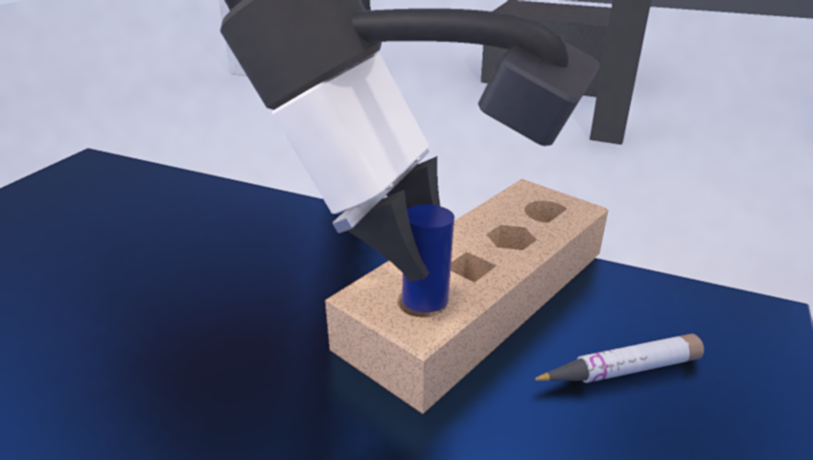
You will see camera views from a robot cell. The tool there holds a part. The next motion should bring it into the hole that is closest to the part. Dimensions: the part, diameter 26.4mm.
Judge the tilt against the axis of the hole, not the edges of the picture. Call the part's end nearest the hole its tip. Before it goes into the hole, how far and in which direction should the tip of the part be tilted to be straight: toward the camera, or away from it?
3° away from the camera
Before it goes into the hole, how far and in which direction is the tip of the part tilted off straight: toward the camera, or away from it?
3° toward the camera
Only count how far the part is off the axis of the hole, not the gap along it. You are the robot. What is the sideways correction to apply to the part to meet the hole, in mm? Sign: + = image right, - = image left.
-1.5 mm
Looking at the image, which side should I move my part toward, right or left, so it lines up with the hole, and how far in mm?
Left, 1.5 mm
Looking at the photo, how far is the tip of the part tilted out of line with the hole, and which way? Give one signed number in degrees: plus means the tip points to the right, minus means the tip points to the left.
-2°
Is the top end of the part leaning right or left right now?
Right
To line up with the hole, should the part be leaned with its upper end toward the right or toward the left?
Its upper end should be leaned toward the left.
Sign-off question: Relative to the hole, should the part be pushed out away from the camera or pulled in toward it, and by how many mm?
Out away from the camera, 6.2 mm
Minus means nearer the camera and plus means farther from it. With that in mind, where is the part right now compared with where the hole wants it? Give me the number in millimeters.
-6.2 mm
